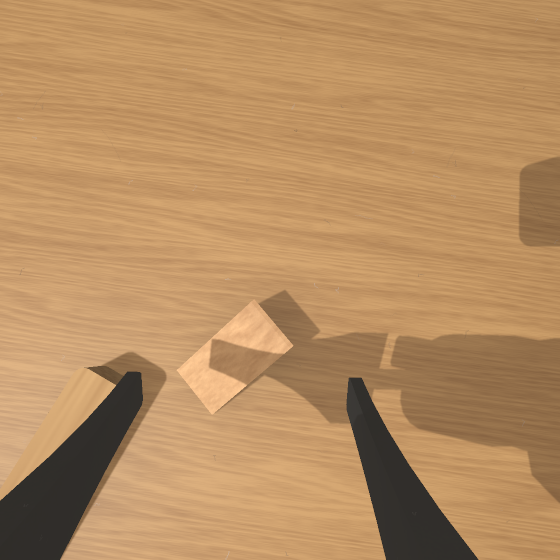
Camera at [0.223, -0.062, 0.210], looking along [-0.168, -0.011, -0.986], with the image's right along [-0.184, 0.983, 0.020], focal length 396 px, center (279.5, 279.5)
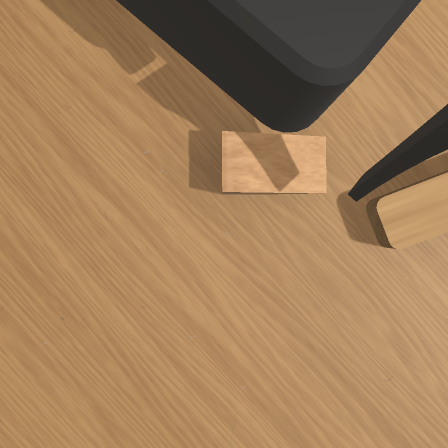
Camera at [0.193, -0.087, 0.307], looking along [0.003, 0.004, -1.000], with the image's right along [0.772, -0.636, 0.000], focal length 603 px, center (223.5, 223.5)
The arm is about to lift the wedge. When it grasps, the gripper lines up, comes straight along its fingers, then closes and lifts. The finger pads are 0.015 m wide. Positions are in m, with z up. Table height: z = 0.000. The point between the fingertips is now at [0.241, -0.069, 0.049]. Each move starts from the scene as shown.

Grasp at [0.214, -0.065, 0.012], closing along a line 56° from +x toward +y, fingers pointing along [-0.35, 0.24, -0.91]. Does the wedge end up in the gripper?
Yes

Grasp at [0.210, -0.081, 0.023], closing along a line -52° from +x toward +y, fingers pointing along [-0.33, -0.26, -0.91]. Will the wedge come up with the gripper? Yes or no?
No

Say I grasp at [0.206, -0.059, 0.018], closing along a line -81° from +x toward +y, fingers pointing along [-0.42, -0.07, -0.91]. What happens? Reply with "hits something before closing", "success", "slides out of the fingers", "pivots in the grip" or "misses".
slides out of the fingers
